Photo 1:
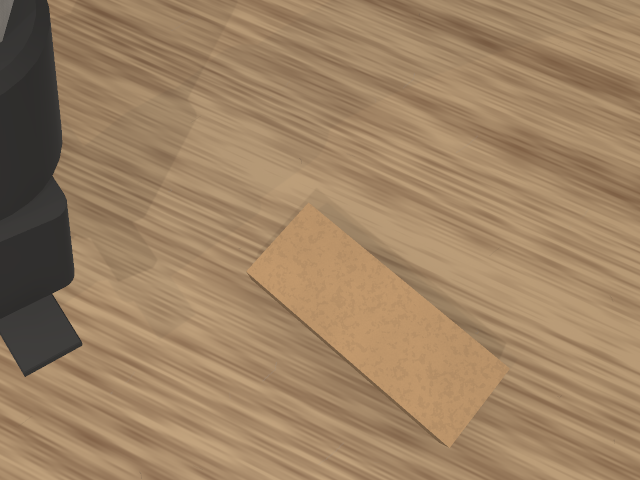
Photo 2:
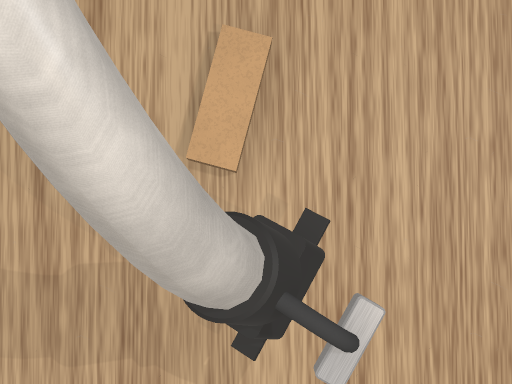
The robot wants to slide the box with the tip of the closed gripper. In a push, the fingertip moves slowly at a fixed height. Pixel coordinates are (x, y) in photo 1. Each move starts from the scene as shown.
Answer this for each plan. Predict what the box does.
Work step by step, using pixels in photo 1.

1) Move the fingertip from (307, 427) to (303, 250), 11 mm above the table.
Center of mass: (373, 321)
Looking along the push, its line passes 35 mm left of the center of mass.
Pushing on the left turns it clockwise.
Answer: It slides, and turns clockwise by about 30° (seen from above).

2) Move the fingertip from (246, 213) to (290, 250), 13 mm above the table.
Center of mass: (373, 321)
The line of the push goes through the center of mass.
That leaves almost no lever to turn it.
Answer: It slides along with almost no turn.

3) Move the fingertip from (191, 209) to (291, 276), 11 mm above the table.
Center of mass: (373, 321)
Looking along the push, its line passes 4 mm right of the center of mass.
That leaves almost no lever to turn it.
Answer: It slides along with almost no turn.
